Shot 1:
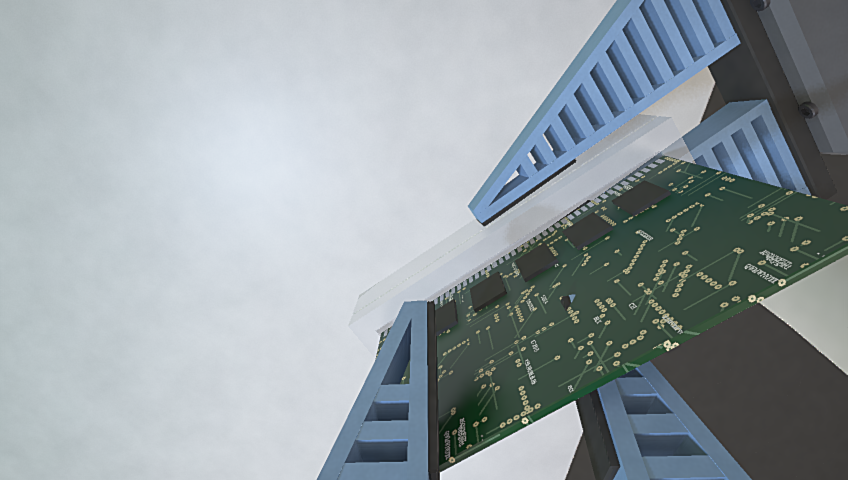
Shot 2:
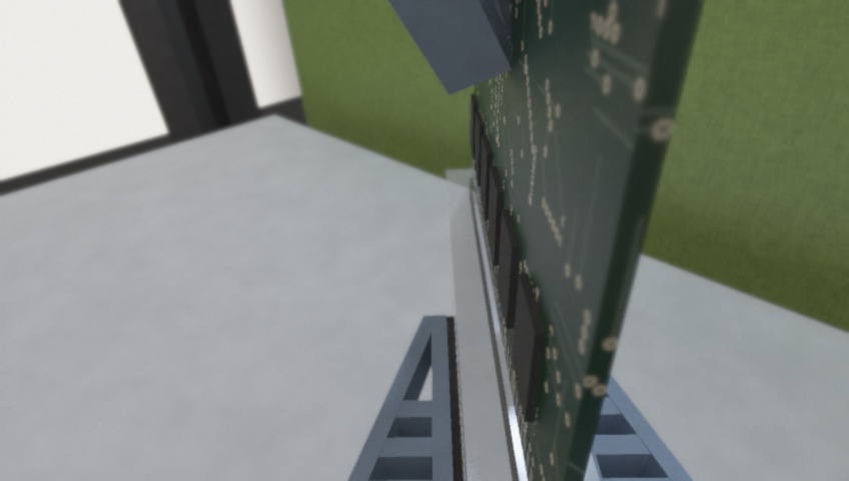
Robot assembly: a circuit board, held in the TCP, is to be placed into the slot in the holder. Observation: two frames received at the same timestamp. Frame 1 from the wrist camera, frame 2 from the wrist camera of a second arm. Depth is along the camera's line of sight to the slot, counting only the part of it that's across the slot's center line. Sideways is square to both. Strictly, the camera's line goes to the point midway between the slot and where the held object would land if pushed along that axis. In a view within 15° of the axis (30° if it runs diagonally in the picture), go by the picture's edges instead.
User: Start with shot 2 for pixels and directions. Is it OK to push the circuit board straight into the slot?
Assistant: Yes. It's lined up and straight, so slide it straight in.
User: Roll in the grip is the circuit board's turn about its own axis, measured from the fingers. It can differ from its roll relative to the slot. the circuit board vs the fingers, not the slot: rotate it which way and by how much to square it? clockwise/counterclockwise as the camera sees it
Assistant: clockwise, 32°
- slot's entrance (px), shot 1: (511, 251)
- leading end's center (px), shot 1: (513, 252)
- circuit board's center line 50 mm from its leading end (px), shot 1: (559, 343)
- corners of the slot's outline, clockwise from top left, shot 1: (378, 329), (657, 152), (662, 162), (384, 336)
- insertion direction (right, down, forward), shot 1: [0.02, -0.31, 0.95]
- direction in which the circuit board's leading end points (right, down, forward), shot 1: [0.03, -0.31, 0.95]
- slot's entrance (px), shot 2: (496, 287)
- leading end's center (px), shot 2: (496, 283)
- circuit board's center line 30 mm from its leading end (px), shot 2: (504, 120)
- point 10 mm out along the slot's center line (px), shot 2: (499, 241)
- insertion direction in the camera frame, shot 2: [0.05, 0.84, 0.55]
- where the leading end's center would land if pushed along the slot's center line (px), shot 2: (495, 289)
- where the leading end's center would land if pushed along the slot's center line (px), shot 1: (513, 251)
